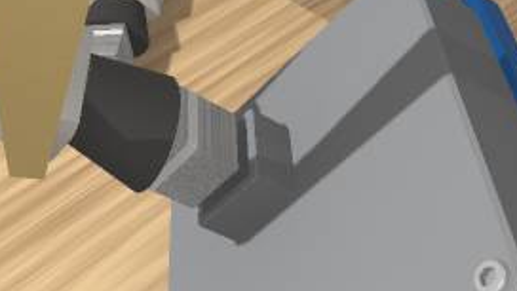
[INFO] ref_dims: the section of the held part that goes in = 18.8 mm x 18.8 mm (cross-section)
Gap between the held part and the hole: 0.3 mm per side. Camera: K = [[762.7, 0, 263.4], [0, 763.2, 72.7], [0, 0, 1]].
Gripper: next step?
It's lined up and straight, so guide it straight in.
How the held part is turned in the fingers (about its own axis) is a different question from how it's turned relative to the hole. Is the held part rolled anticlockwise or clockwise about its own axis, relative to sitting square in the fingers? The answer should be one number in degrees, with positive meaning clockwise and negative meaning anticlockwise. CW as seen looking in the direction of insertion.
0
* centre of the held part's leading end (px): (215, 161)
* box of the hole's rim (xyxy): [202, 118, 249, 215]
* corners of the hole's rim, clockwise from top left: (202, 158), (246, 118), (249, 174), (202, 215)
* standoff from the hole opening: 3 mm
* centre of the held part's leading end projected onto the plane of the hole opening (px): (224, 165)
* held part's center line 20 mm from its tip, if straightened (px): (151, 130)
